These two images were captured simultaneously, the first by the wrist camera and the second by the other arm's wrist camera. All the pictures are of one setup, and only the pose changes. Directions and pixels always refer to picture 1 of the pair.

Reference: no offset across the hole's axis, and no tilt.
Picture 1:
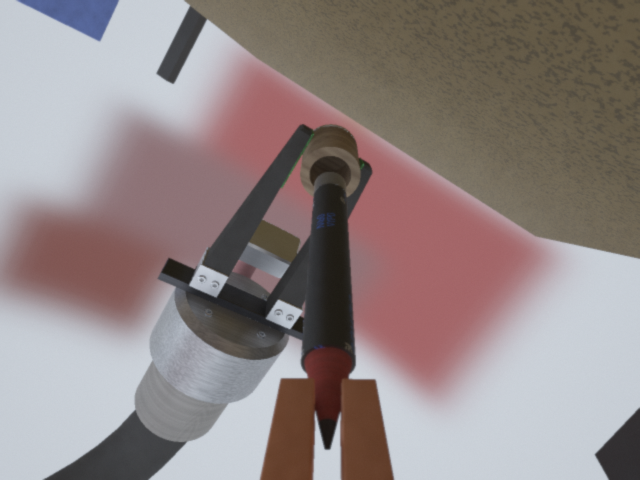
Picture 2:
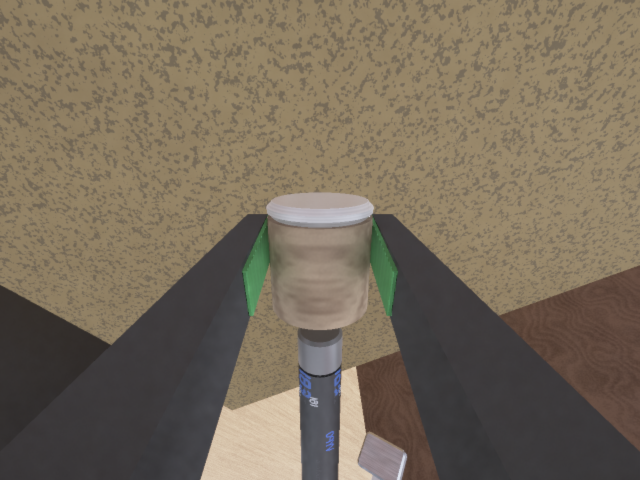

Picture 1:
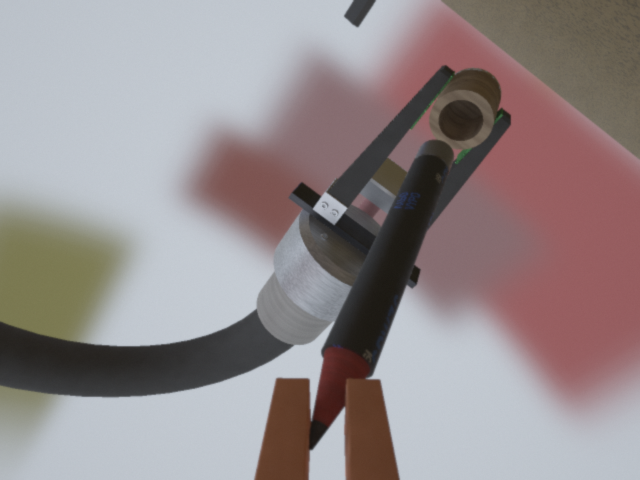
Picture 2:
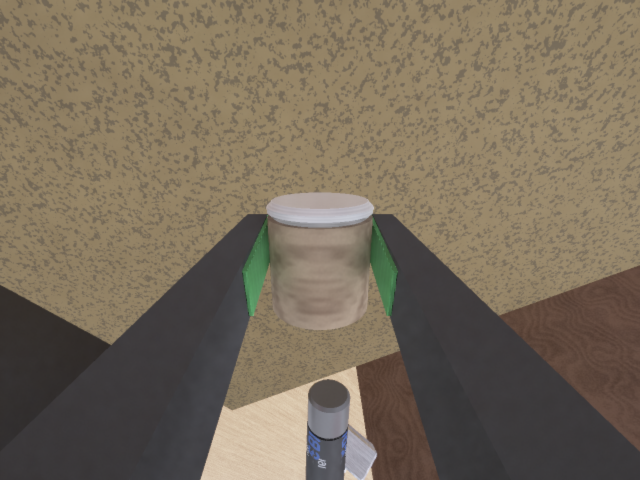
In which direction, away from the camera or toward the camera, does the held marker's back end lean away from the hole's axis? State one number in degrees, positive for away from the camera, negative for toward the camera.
4.0
